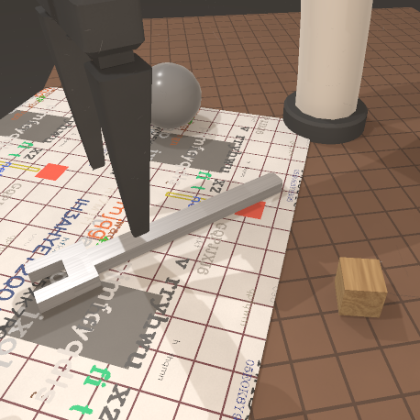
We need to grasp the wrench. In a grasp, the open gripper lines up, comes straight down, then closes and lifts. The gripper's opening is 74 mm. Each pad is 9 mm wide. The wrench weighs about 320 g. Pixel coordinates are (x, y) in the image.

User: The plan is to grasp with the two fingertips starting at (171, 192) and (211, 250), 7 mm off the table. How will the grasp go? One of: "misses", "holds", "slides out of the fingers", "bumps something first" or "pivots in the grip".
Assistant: holds
